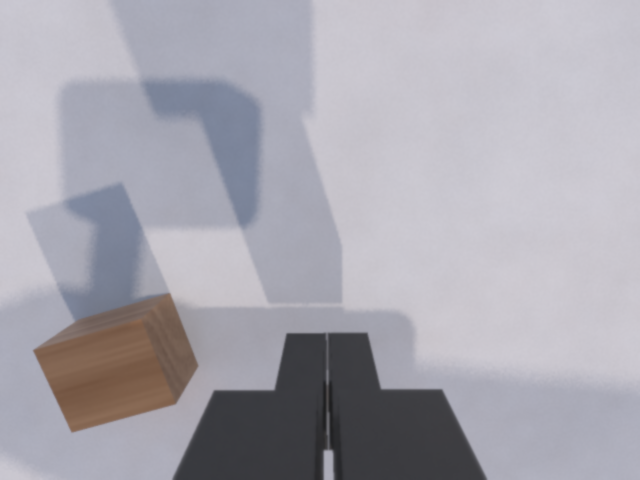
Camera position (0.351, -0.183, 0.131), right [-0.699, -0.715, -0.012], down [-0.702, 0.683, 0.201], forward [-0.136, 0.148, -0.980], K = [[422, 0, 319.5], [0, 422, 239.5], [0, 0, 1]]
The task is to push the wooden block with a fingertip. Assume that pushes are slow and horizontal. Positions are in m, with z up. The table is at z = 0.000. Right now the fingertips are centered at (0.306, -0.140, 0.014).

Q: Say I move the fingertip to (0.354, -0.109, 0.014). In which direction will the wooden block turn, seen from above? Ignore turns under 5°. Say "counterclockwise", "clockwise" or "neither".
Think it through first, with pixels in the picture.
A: The push goes from (327, 361) to (140, 323).
In the picture, it goes mostly left.
The center of mass is at (123, 358). Projected to the push's height, it's at (119, 363).
The push's line passes above the center of mass.
Pushing left, above the center of mass, turns it counterclockwise.
Answer: counterclockwise

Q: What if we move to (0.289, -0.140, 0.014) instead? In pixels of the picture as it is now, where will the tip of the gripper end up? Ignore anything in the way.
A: (367, 399)

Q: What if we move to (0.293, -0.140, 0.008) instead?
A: (357, 380)

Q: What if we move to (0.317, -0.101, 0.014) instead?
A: (212, 419)
